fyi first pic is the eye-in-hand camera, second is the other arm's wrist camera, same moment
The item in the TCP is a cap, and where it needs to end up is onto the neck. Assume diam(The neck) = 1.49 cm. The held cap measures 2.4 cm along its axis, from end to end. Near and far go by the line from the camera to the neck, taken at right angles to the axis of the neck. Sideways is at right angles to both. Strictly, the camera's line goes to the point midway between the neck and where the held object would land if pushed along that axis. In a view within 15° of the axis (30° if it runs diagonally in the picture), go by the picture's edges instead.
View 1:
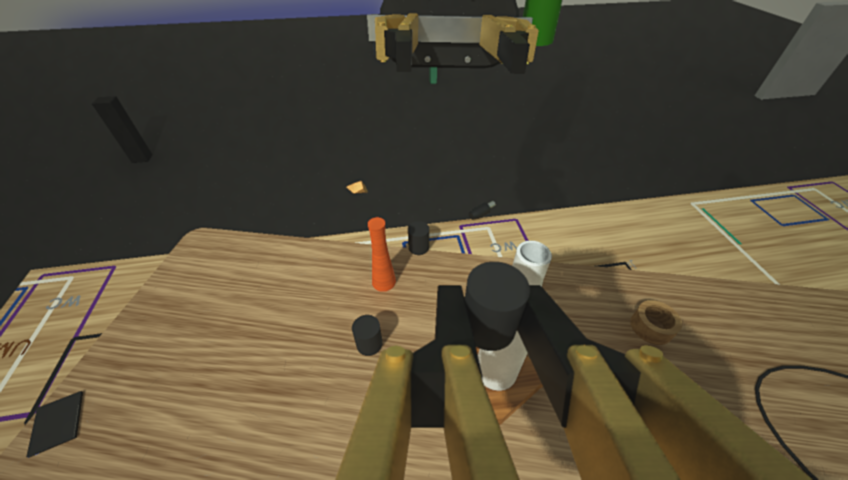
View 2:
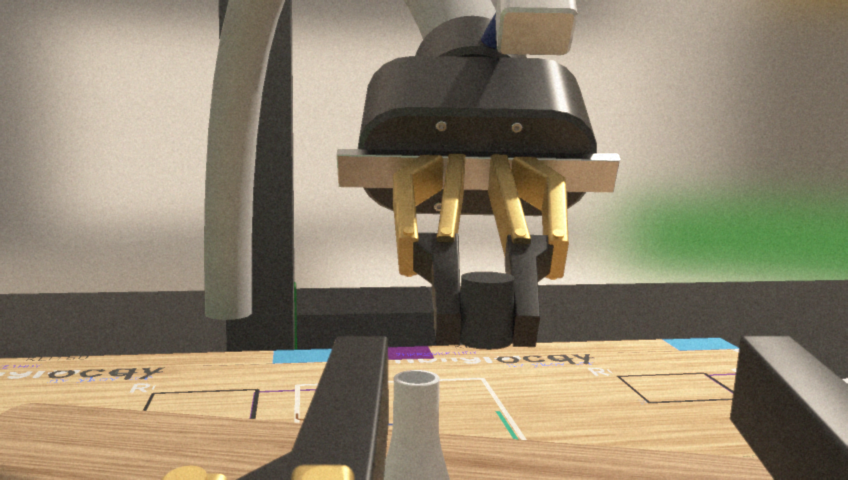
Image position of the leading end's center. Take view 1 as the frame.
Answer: x=488, y=326
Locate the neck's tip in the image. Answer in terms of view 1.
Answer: x=534, y=252
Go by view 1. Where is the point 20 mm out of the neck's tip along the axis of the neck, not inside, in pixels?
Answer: x=545, y=218
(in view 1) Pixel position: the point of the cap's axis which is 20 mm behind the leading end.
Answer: x=496, y=293
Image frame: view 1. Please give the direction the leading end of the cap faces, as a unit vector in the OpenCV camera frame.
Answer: [0.00, 0.70, 0.71]
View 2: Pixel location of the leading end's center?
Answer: x=485, y=341
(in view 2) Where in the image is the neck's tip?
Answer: x=416, y=377
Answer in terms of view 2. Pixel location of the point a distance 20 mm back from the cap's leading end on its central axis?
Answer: x=487, y=288
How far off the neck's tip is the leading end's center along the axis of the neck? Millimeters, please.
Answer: 1.1 mm
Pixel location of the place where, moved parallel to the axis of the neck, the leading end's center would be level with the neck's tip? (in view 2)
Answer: x=485, y=344
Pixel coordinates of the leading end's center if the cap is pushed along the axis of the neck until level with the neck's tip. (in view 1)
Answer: x=487, y=328
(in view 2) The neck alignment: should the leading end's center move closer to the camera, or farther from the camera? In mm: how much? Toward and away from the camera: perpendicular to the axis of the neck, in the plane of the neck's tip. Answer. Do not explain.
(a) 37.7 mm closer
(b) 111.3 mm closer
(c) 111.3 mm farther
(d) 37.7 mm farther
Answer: a
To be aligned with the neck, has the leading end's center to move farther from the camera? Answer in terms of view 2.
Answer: No
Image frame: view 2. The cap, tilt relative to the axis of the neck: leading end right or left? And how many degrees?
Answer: 0°
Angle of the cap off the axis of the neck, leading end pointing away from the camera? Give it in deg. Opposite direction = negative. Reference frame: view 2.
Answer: 0
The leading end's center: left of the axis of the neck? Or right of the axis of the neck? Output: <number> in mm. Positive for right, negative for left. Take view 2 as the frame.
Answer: 23.3
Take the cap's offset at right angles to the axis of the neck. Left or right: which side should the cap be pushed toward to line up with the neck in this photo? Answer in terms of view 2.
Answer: left
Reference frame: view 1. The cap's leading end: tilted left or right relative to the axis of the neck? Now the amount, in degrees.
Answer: 0°
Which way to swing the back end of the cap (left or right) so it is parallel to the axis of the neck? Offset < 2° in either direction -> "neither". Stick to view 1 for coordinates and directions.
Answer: neither
